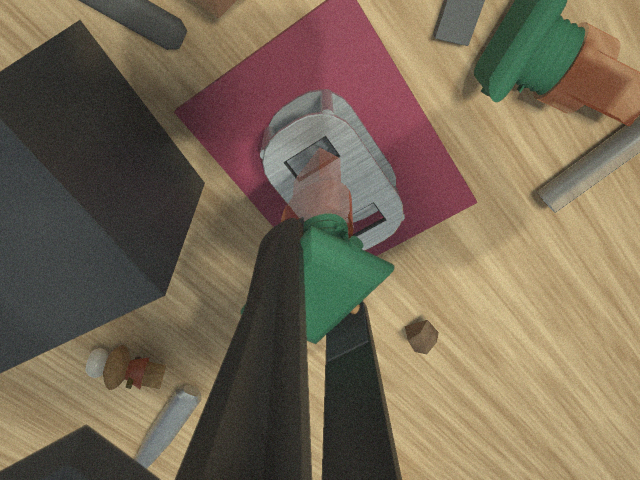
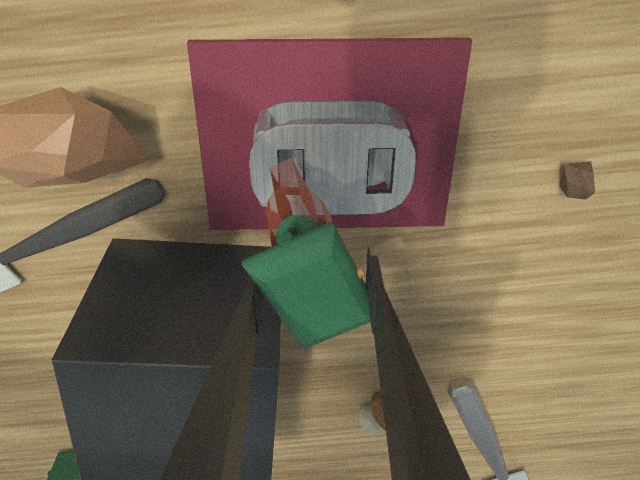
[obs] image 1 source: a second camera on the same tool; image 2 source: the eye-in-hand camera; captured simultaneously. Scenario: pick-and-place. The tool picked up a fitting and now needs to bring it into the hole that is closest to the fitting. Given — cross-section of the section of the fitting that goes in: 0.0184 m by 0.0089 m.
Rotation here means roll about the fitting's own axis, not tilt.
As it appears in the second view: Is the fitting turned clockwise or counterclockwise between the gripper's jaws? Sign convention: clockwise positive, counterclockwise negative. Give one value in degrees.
-23
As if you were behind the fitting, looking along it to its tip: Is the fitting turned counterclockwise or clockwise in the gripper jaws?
counterclockwise
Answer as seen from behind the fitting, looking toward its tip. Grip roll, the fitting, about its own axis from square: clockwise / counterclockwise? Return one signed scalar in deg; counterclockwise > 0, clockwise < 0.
23
